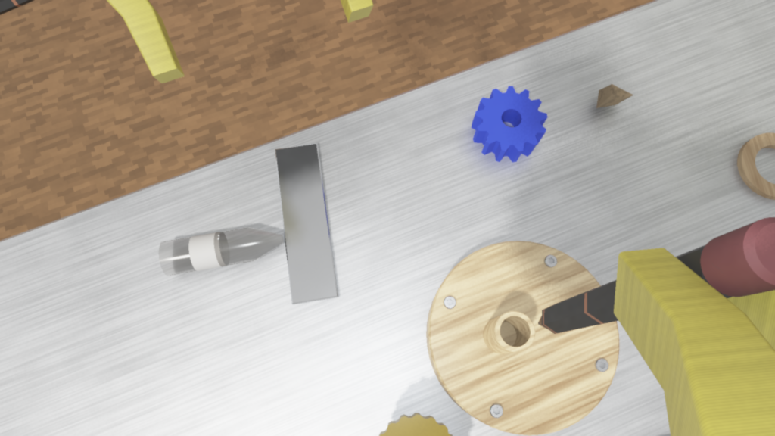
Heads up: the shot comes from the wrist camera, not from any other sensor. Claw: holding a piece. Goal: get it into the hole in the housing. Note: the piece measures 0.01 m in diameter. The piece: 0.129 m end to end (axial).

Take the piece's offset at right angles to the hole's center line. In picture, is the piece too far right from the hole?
Yes

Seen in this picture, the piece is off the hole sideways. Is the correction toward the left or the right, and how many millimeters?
Toward the left, 0.7 mm
